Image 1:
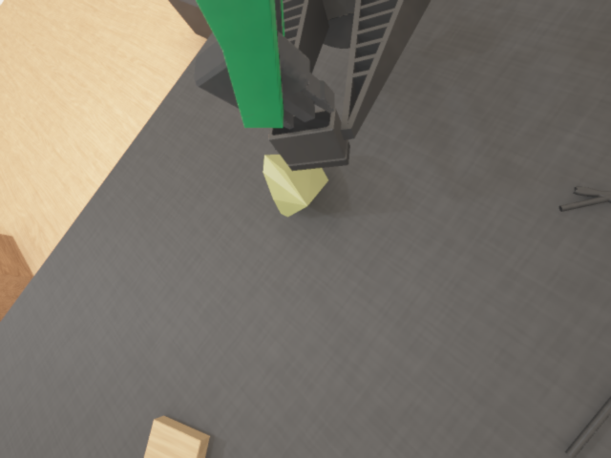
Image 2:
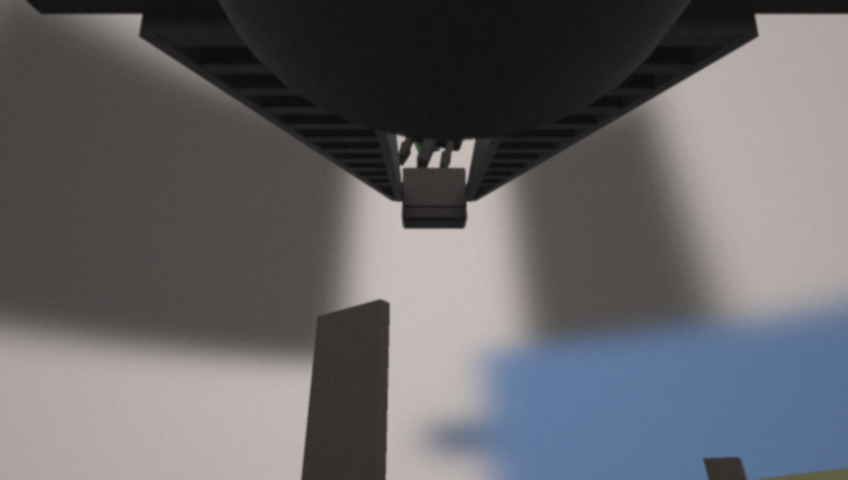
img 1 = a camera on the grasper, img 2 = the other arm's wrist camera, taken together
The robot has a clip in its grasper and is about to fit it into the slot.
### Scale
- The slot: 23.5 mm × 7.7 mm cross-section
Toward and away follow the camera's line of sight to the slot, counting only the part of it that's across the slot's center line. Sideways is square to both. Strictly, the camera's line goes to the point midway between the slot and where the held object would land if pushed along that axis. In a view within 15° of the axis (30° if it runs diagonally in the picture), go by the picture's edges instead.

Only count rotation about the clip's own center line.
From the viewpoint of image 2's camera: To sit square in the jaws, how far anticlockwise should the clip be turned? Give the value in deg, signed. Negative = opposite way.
-10
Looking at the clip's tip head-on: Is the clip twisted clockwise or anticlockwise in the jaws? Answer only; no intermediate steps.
Anticlockwise
